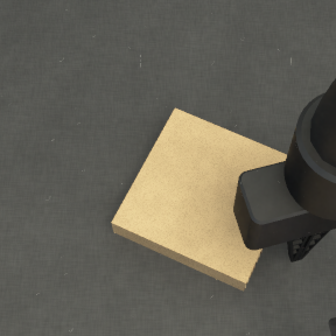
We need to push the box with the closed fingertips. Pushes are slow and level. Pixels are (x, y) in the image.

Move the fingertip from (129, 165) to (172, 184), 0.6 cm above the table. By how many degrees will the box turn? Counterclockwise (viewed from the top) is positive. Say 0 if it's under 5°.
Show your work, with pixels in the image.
In the image, it goes mostly right.
The center of mass is at (208, 196).
The push's line passes through the center of mass.
Pushing right, through the center of mass, slides it with almost no turn.
Answer: 0
